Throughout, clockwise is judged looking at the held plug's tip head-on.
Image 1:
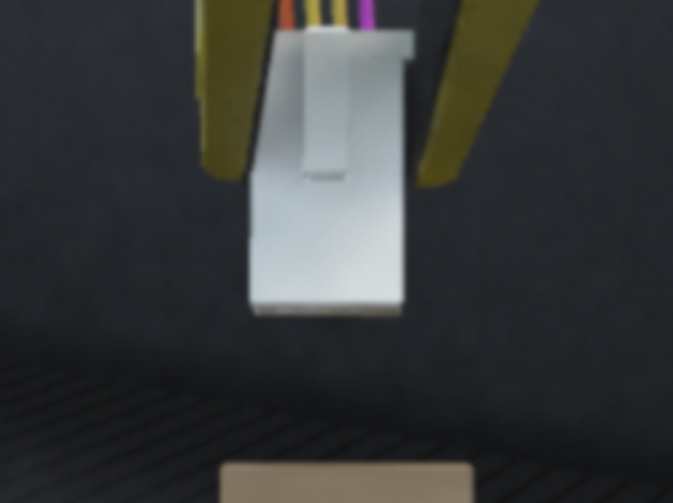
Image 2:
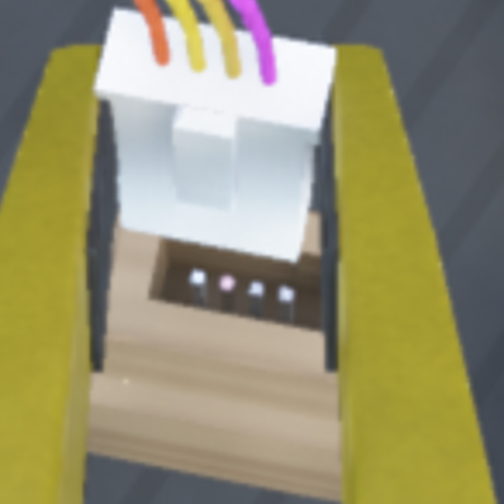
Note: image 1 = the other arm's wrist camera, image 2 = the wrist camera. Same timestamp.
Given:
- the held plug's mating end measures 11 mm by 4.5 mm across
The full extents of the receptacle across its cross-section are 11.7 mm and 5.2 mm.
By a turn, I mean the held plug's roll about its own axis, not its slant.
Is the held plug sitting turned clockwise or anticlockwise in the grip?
anticlockwise
